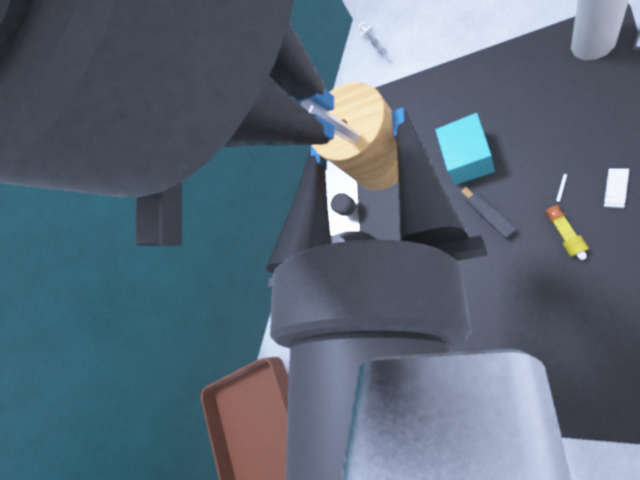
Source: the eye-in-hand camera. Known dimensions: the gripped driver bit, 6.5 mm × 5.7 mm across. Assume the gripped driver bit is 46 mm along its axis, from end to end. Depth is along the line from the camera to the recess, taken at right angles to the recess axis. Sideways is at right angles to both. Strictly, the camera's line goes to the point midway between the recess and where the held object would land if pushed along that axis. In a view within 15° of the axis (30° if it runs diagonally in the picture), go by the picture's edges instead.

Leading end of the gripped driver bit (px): (354, 137)
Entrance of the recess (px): (341, 125)
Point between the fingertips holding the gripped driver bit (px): (324, 119)
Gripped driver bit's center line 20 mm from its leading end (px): (336, 126)
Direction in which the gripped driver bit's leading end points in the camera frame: [0.48, 0.01, 0.87]
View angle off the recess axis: 39°
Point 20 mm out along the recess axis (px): (321, 105)
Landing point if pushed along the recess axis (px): (356, 139)
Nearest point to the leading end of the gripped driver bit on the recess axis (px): (339, 123)

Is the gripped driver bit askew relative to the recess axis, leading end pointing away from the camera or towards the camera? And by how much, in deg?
9° away

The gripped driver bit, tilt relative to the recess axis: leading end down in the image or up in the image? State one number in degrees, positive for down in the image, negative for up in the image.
-6

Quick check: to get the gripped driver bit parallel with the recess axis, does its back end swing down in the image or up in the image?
Up

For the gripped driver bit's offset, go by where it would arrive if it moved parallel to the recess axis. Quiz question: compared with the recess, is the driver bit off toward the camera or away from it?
Toward it
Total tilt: 11°
